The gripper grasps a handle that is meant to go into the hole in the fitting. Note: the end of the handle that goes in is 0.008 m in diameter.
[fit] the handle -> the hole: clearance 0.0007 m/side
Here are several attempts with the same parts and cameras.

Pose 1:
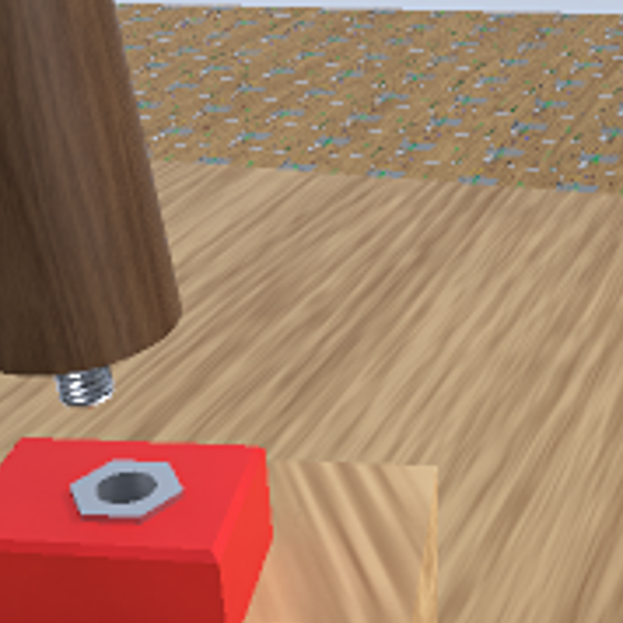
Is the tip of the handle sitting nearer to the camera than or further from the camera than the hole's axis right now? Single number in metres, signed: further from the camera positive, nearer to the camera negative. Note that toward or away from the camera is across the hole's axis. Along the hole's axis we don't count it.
-0.0020
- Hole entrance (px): (125, 487)

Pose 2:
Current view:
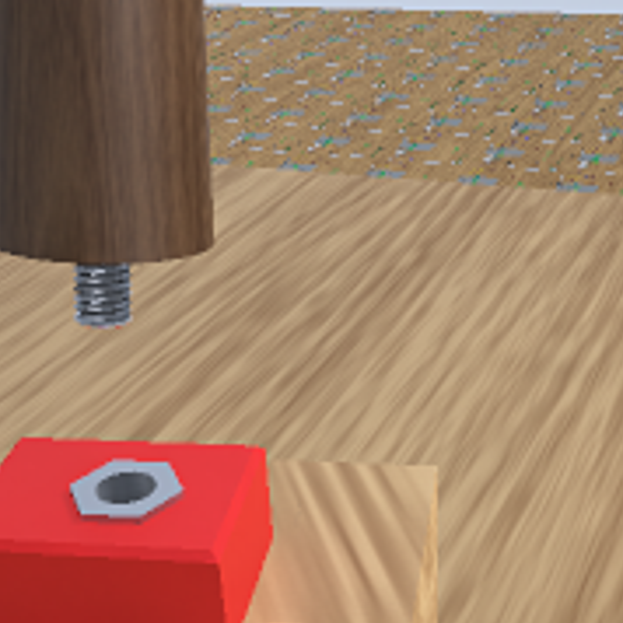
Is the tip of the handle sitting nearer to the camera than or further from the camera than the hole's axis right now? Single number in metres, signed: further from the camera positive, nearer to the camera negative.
-0.0012
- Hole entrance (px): (125, 487)

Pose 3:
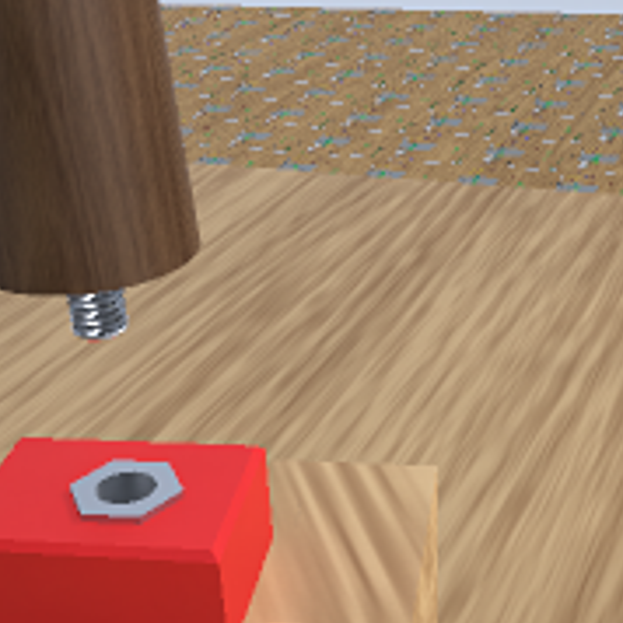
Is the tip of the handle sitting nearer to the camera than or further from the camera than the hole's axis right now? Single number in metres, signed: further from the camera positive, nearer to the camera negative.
+0.0001
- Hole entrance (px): (125, 487)

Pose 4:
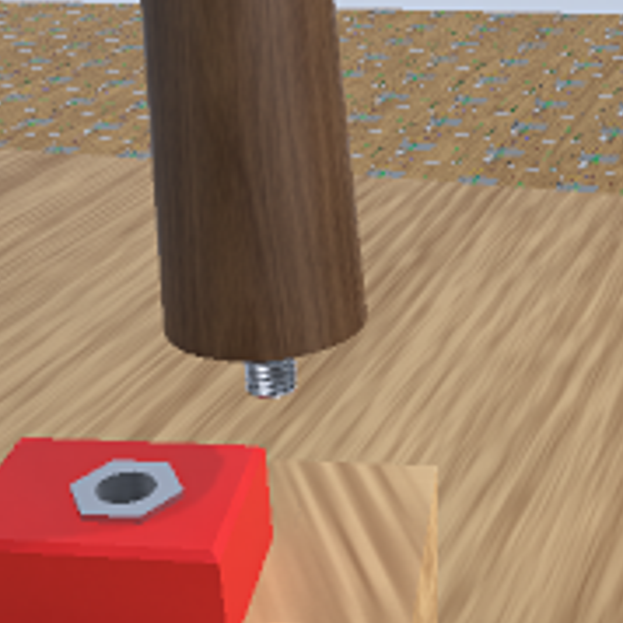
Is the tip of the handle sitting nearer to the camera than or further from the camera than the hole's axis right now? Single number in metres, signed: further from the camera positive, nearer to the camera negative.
+0.0075
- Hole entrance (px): (125, 487)

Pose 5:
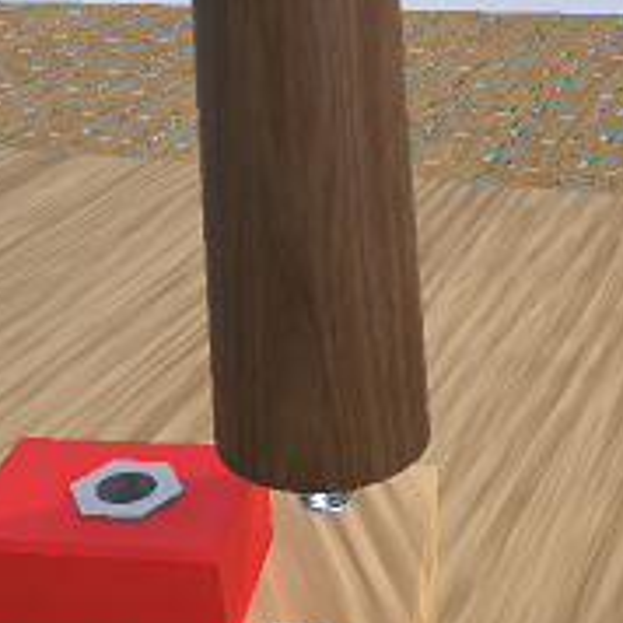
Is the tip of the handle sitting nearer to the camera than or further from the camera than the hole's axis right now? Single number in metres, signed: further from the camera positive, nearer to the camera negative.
-0.0101
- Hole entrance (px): (125, 487)

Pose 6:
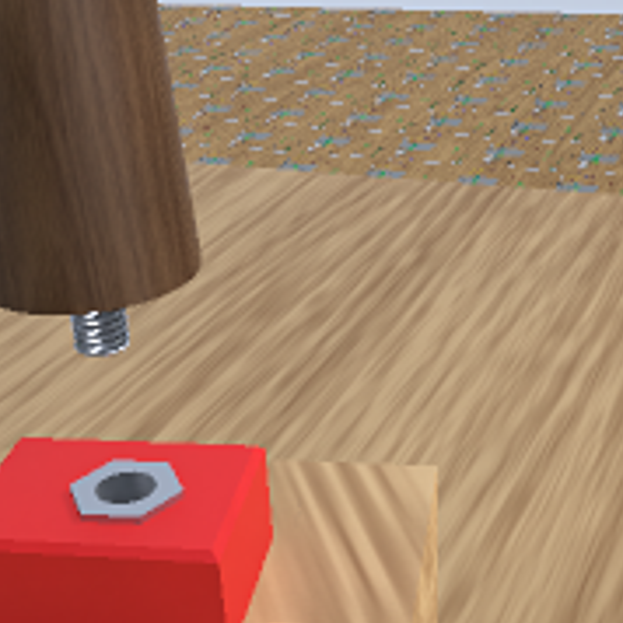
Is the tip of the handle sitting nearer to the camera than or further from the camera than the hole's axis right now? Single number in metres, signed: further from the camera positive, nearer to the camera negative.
0.0000
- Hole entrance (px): (125, 487)

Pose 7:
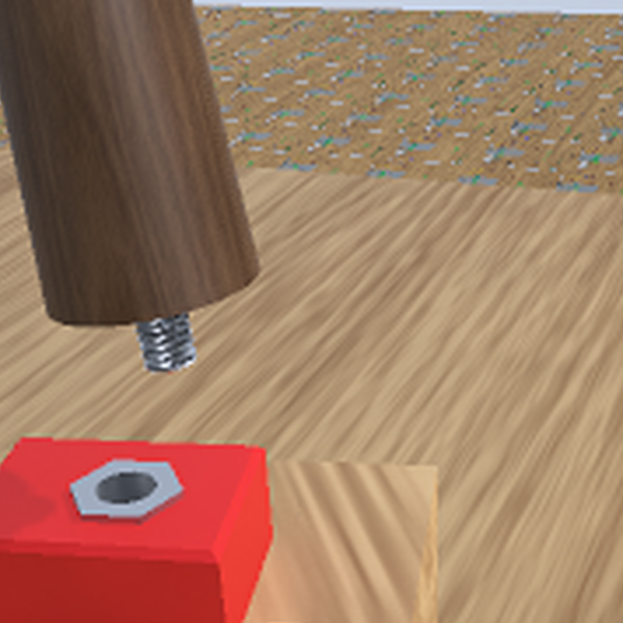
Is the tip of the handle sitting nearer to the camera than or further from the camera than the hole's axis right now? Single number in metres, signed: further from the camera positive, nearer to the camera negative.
0.0000
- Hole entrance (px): (125, 487)

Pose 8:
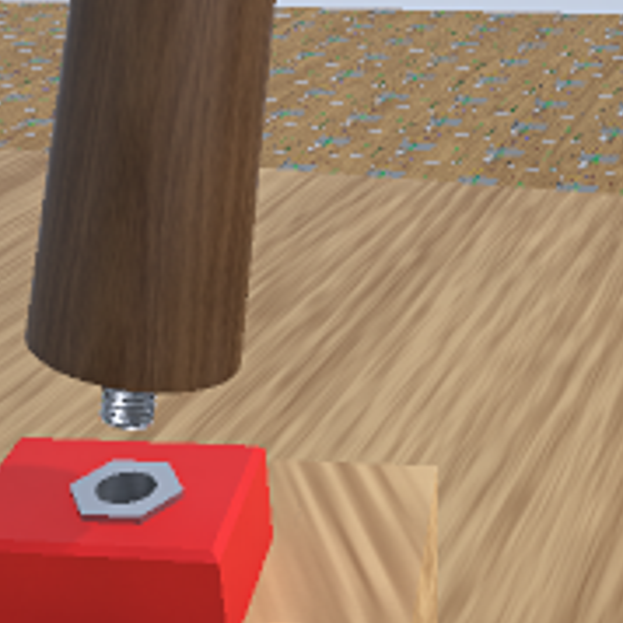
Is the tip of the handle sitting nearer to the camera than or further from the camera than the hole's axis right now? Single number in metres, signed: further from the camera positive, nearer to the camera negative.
-0.0005
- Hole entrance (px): (125, 487)
